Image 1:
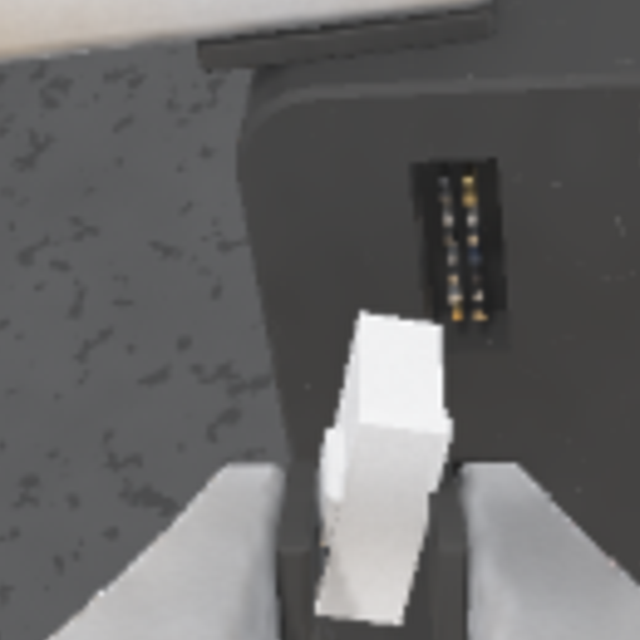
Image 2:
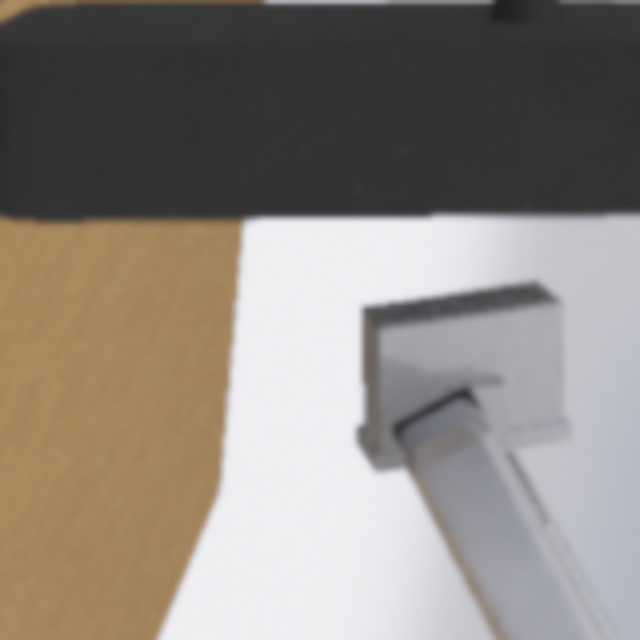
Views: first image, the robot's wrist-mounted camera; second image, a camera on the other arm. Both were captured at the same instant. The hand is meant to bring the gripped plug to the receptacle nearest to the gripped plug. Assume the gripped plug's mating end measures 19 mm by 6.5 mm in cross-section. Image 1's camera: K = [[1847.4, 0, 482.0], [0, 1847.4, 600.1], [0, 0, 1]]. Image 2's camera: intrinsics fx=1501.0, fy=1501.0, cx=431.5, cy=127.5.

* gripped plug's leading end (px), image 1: [378, 408]
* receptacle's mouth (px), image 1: [461, 260]
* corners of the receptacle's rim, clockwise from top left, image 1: [408, 162], [497, 158], [511, 351], [429, 354]
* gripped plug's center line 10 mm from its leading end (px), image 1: [379, 487]
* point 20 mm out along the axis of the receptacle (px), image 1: [452, 414]
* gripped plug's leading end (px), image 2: [462, 302]
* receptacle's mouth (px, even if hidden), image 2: [524, 177]
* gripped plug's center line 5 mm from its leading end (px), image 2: [462, 350]
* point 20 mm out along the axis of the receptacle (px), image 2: [521, 366]
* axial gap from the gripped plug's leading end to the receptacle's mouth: 10.8 mm
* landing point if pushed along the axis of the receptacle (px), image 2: [462, 193]
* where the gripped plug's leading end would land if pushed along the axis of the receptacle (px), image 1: [386, 327]
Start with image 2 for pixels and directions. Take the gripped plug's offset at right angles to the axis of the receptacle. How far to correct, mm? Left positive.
-6.0 mm
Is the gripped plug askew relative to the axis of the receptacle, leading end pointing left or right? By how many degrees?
left, 1 degree
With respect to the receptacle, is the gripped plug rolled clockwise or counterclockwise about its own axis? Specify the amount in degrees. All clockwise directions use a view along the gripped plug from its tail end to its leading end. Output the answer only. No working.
clockwise, 16 degrees
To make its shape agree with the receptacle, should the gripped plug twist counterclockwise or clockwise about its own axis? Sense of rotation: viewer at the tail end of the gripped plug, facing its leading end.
counterclockwise
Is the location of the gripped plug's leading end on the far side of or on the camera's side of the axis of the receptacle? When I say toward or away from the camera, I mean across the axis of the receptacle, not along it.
camera's side
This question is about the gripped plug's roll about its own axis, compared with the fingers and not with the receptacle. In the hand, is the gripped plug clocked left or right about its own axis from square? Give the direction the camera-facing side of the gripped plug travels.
right
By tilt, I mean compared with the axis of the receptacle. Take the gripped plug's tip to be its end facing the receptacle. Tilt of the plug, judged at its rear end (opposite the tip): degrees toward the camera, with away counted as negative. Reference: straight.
-5°
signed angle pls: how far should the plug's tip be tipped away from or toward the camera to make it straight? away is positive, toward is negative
+5°
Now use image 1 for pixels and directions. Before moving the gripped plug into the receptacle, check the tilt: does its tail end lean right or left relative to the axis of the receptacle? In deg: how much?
right, 4 degrees
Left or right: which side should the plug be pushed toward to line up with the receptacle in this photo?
right
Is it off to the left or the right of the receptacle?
left
